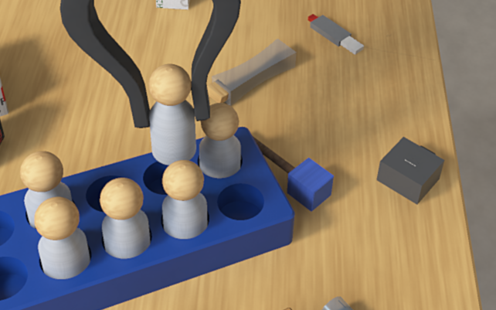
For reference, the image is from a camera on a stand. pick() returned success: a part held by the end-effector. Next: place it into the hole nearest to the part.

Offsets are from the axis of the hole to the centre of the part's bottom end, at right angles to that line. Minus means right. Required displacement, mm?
5 mm
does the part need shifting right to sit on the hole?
no
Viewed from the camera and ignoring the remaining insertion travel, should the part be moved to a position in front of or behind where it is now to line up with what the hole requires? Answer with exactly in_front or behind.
behind
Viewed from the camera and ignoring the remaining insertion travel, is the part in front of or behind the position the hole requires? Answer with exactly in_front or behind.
in_front
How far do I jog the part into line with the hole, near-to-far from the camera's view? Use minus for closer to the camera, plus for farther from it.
+5 mm
